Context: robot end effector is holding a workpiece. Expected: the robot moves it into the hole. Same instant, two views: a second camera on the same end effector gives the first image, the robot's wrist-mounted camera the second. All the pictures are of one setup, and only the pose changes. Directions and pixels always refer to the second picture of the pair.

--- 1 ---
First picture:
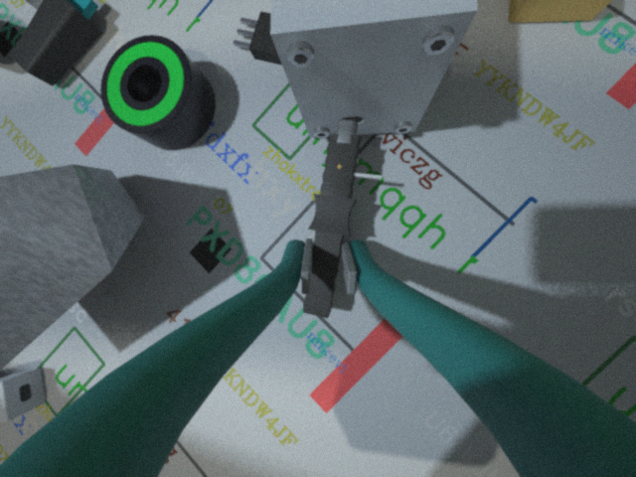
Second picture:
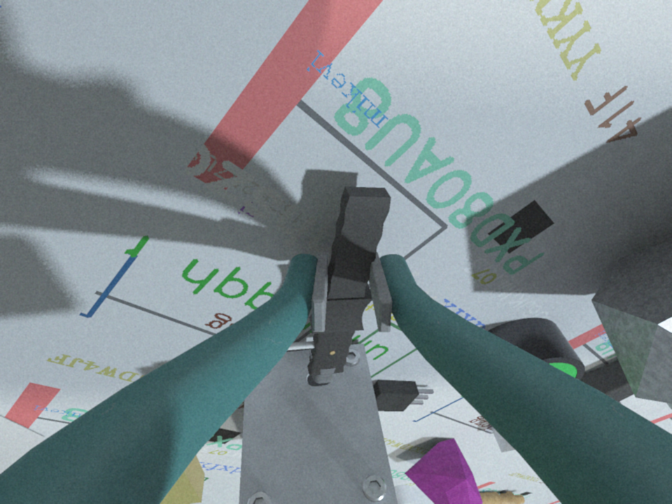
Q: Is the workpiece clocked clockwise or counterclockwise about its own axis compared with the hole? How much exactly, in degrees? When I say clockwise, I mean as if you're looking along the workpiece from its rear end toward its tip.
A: 5° counterclockwise
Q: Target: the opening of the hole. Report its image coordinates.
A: (319, 378)

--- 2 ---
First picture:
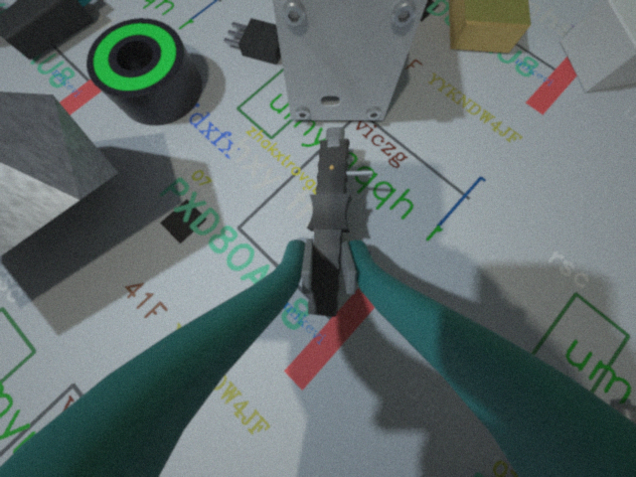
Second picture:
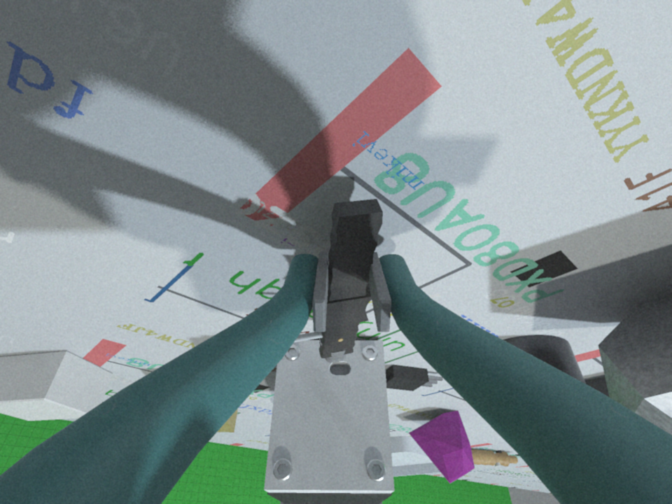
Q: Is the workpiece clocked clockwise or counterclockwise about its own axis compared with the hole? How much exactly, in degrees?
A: 13° counterclockwise
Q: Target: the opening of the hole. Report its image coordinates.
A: (340, 368)

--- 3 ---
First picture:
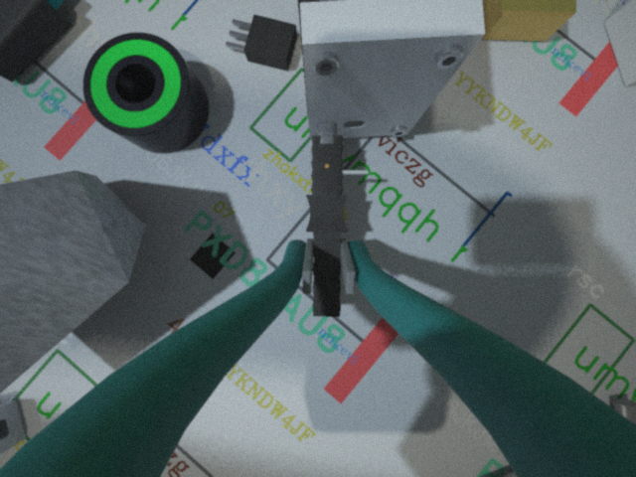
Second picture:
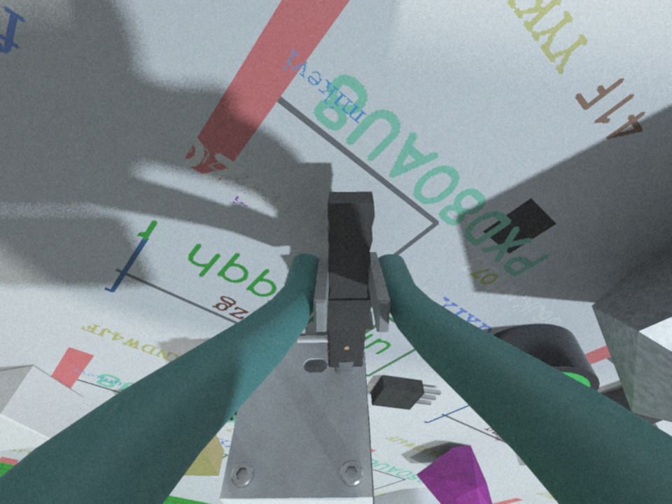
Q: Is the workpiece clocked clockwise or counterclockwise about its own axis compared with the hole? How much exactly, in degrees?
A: 2° counterclockwise
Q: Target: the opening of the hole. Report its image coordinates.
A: (315, 365)

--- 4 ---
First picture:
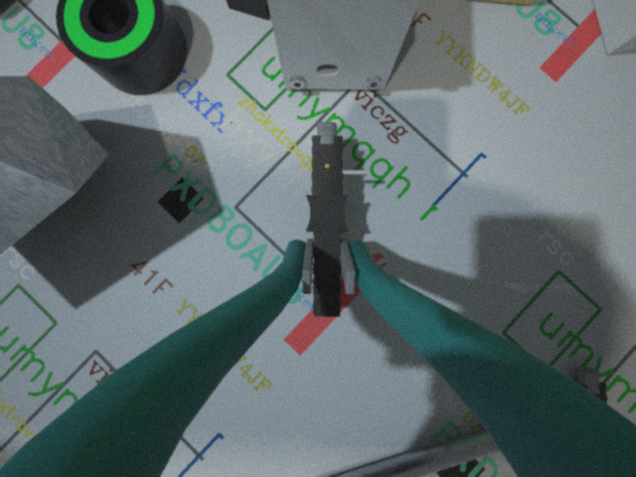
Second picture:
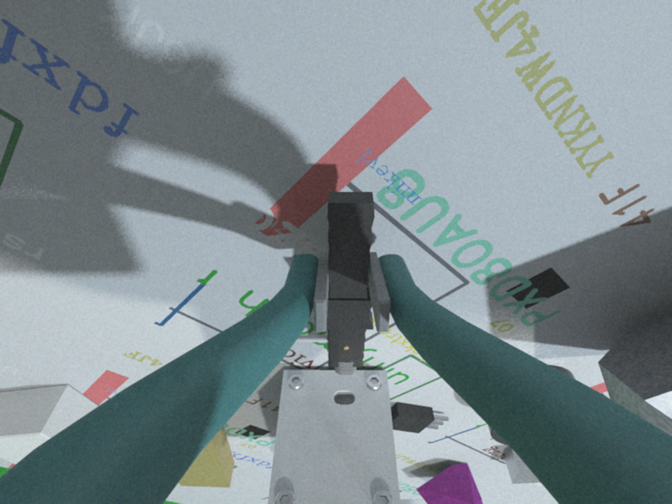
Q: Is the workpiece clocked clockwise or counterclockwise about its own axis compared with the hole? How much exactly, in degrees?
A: 0°
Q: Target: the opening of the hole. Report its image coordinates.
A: (344, 397)
